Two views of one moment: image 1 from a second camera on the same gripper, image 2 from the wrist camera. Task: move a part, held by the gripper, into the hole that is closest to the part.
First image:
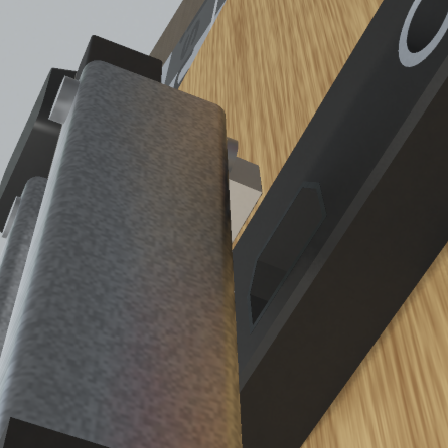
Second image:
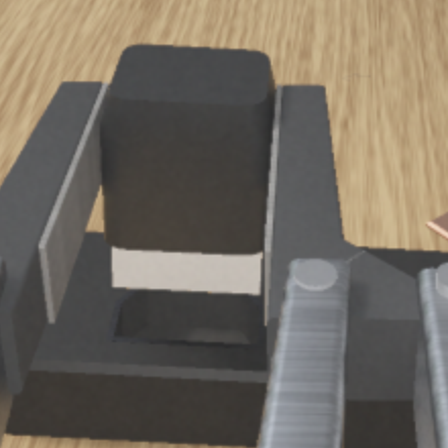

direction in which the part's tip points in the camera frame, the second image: [-0.06, 0.89, 0.45]
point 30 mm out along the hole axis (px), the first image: (110, 179)
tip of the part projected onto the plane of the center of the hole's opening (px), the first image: (283, 247)
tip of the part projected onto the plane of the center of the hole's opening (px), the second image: (190, 312)
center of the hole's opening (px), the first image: (283, 247)
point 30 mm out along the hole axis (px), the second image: (192, 158)
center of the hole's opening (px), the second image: (190, 312)
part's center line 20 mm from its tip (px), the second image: (191, 159)
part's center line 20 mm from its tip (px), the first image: (111, 180)
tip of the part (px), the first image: (228, 225)
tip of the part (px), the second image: (191, 264)
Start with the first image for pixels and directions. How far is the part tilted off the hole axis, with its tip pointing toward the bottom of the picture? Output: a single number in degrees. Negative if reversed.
0
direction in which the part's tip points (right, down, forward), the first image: [0.90, 0.38, 0.20]
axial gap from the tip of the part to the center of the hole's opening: 10 mm
